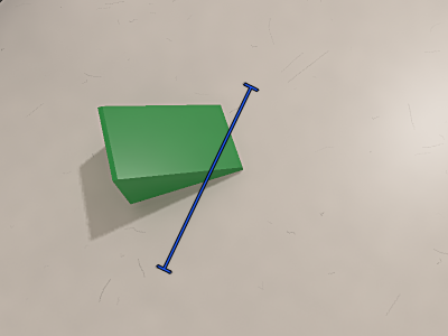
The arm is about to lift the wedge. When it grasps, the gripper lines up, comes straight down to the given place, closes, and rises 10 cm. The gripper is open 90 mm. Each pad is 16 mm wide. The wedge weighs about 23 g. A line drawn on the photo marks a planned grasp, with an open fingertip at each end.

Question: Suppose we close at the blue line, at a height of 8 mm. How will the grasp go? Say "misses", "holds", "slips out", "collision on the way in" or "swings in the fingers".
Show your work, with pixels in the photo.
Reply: Open fingertips: (164, 269) and (251, 87)
Way in: clear.
The fingers overlap it by 6 mm from their tips.
They meet a corner or a slope.
That's too steep for friction to hold.
Answer: slips out
